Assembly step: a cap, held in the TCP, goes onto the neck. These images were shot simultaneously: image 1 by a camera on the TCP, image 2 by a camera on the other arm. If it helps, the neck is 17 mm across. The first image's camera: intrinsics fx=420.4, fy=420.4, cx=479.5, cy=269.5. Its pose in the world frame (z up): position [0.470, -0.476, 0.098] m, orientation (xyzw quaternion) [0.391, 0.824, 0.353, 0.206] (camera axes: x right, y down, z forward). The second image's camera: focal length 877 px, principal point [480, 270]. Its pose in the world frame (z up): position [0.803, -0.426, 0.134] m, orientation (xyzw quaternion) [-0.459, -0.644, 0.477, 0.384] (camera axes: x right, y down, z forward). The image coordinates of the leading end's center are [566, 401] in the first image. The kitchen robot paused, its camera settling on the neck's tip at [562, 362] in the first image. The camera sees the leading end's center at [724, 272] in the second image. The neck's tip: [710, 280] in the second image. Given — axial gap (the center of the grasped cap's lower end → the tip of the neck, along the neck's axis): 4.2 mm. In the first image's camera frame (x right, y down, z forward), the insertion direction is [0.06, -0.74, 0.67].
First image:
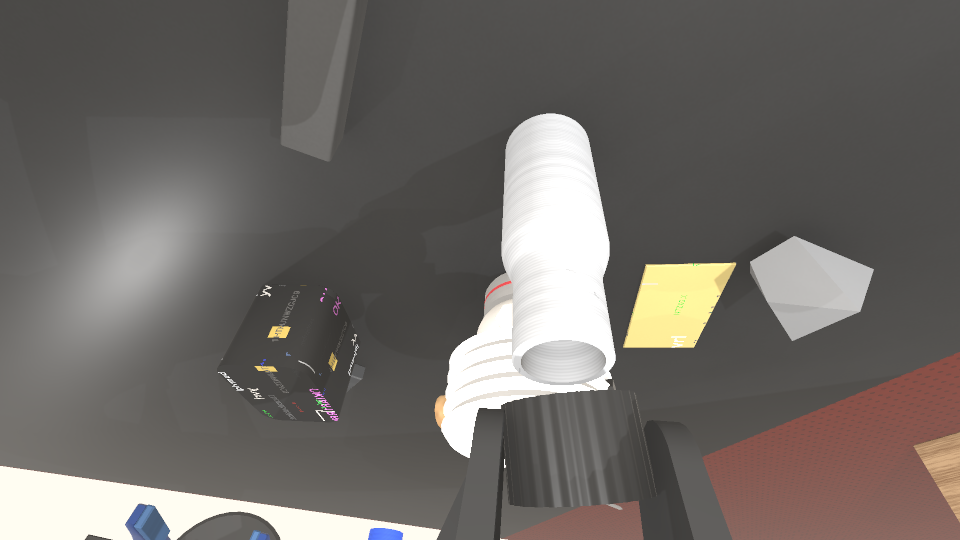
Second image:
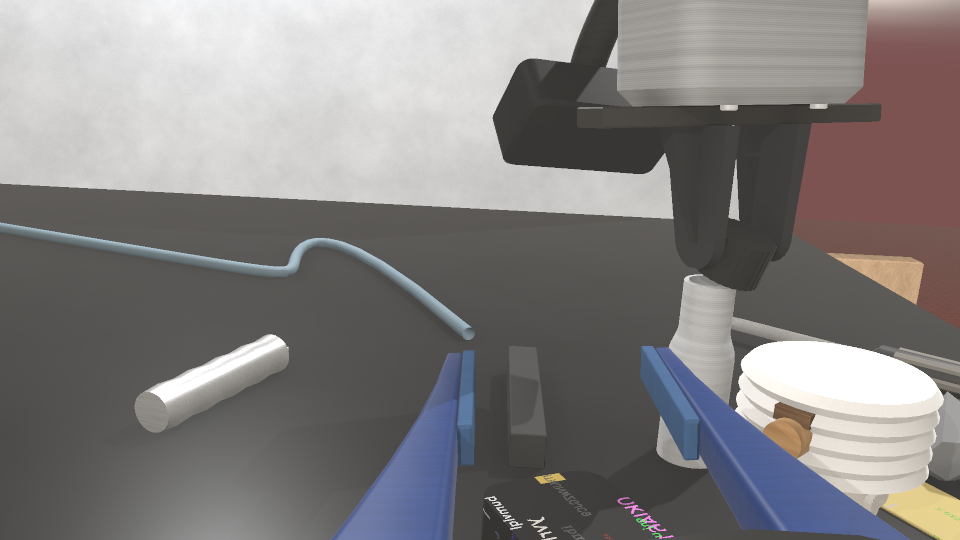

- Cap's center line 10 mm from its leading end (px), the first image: [576, 466]
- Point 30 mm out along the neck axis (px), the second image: [721, 190]
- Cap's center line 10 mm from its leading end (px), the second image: [737, 245]
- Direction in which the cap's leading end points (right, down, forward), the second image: [-0.28, 0.85, 0.45]
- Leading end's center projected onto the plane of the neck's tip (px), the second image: [722, 285]
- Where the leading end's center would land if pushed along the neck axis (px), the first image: [564, 378]
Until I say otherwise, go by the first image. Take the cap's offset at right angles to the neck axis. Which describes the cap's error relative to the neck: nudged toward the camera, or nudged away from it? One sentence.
It's nudged away from the camera.
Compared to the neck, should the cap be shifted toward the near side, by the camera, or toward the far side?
Toward the near side, 5 mm.
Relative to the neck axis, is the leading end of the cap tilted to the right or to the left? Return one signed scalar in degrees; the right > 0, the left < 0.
-4
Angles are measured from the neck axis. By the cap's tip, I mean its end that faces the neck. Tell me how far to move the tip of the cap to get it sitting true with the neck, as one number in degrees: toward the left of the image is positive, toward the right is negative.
-4°
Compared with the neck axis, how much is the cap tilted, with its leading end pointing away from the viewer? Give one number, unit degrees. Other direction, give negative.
-18
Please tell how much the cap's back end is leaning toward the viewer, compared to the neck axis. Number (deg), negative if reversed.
-18
